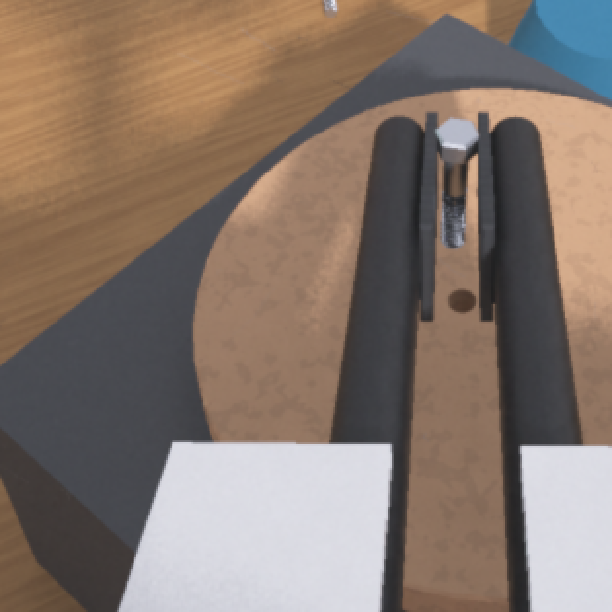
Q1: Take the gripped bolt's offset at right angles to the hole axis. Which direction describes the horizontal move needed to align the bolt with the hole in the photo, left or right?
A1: Right
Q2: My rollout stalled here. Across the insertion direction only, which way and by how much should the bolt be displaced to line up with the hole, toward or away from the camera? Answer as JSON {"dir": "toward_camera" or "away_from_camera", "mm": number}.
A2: {"dir": "away_from_camera", "mm": 1.0}
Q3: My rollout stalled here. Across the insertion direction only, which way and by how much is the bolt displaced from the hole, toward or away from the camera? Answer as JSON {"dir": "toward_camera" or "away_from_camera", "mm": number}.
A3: {"dir": "toward_camera", "mm": 1.0}
